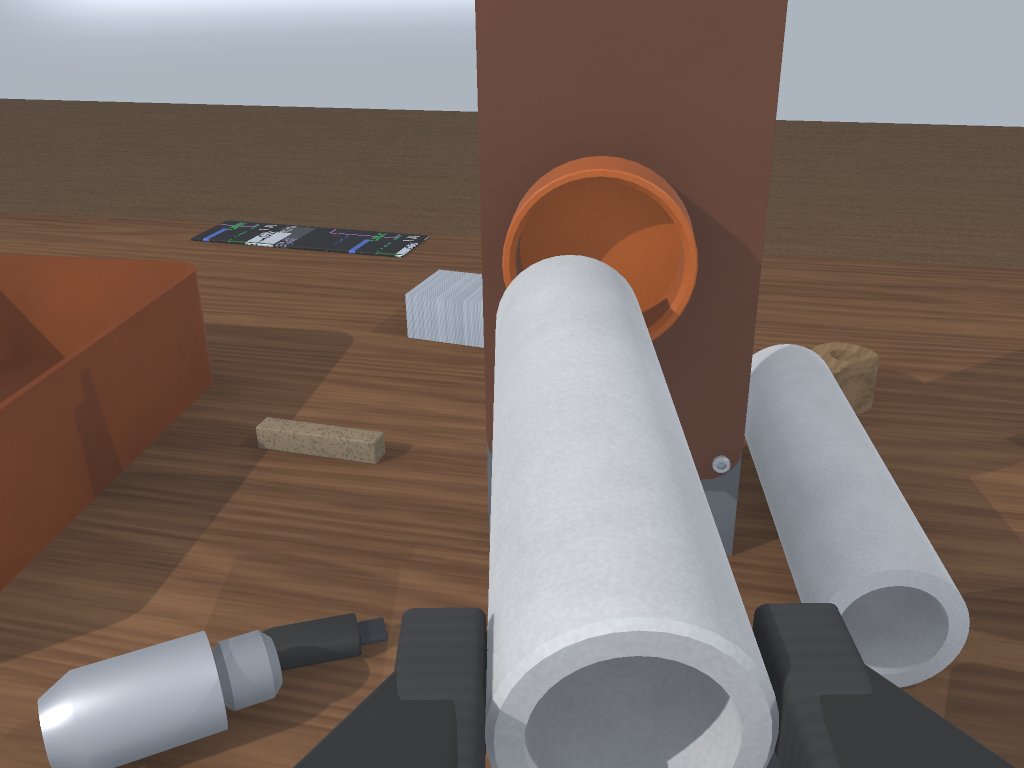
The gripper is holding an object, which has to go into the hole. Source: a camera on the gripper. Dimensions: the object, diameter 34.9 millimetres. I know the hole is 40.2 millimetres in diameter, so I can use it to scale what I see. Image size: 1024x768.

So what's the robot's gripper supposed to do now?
Tilt the object's rear end 6° left, pivoting on its leading end. Shift the object 5.8 mm right and 14.2 mm towards the camera. Then push it straight in.

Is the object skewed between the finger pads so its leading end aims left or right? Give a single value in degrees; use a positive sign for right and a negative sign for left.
0

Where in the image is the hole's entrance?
(598, 266)

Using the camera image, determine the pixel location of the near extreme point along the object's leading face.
(575, 255)

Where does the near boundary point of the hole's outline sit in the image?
(608, 182)

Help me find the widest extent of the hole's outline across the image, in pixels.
170

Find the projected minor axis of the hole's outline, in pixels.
161

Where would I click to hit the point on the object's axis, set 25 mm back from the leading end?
(574, 367)

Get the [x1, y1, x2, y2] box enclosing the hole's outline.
[515, 183, 684, 344]

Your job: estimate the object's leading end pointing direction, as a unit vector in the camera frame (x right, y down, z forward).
[0.00, -0.43, 0.91]

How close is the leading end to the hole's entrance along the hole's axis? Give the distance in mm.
3.0 mm

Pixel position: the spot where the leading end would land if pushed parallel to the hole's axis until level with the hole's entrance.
(568, 319)

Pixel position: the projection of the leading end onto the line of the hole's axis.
(598, 270)
